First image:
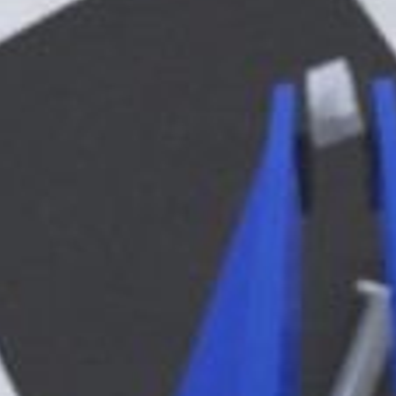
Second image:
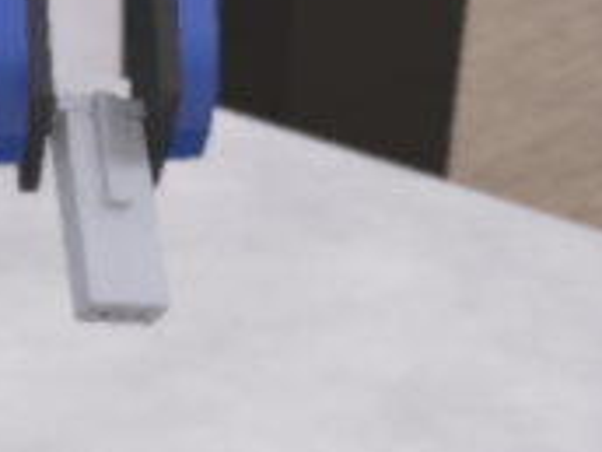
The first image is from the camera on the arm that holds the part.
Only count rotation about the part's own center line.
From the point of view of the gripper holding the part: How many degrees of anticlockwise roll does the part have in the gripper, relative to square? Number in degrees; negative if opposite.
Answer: 18

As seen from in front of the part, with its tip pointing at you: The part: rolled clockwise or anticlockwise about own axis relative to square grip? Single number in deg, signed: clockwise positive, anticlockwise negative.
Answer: 18

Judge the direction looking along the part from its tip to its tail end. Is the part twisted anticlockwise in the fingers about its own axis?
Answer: no
